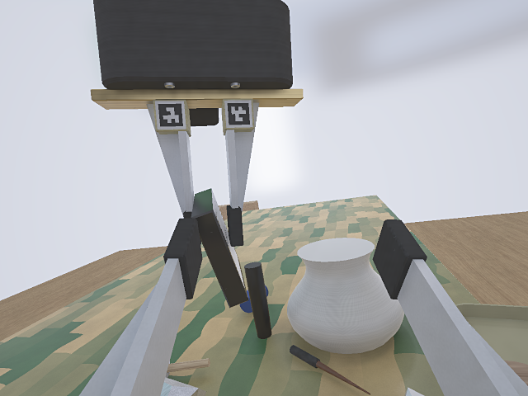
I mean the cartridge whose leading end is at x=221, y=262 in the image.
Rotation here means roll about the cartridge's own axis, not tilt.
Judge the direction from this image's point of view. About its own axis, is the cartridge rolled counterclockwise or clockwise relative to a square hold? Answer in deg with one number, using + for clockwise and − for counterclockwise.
-16
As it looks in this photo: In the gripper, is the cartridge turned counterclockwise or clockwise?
counterclockwise
